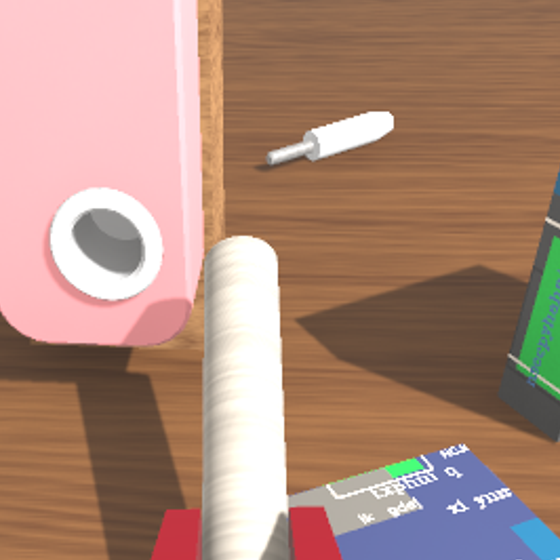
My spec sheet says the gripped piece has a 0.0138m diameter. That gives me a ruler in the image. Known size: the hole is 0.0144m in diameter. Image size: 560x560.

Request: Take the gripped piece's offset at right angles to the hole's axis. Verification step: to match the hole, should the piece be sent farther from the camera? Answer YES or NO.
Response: YES

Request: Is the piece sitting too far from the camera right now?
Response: No

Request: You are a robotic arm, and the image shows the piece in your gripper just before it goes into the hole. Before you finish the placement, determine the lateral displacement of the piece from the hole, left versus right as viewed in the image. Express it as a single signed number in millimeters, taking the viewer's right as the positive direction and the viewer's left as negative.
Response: +25.7 mm

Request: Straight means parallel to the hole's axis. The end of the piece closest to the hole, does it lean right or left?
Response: It leans left.

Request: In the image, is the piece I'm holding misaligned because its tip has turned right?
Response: No

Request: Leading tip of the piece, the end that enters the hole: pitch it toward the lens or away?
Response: Away

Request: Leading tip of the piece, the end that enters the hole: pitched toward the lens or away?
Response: Toward the lens
